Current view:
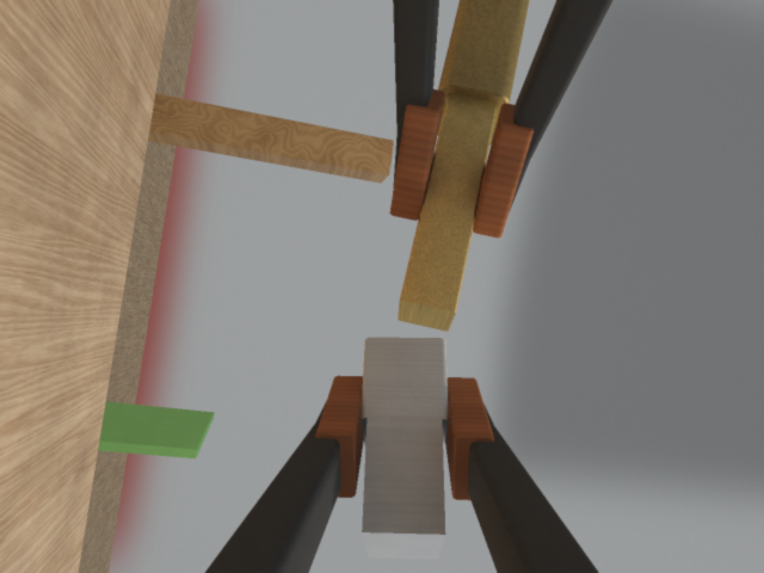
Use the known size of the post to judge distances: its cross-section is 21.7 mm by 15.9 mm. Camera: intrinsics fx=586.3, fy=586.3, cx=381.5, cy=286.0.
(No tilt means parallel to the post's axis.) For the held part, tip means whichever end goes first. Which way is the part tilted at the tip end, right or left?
Left
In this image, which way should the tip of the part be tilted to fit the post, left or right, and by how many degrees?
Right, 11 degrees
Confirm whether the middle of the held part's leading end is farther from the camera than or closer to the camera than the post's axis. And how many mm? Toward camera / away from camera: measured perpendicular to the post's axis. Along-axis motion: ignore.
Farther, 0.3 mm
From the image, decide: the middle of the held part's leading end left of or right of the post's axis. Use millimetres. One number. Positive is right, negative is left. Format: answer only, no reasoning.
-2.9
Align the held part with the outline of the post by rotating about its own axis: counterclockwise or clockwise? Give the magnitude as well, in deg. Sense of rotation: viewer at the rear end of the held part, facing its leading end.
Clockwise, 3°
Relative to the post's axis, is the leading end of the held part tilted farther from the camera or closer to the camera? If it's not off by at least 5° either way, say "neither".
Farther
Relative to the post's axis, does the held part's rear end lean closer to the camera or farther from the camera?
Closer
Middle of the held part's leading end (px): [405, 360]
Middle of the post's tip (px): [425, 316]
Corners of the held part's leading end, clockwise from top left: [364, 336], [446, 337], [440, 381], [369, 380]
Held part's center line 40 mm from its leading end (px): [403, 505]
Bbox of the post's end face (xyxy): [397, 299, 456, 331]
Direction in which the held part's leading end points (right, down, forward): [0.03, -0.83, 0.55]
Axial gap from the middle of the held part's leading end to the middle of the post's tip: 13.9 mm
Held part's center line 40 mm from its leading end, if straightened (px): [372, 505]
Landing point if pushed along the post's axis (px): [415, 314]
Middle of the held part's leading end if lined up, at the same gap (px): [415, 362]
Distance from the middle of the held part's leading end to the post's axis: 2.9 mm
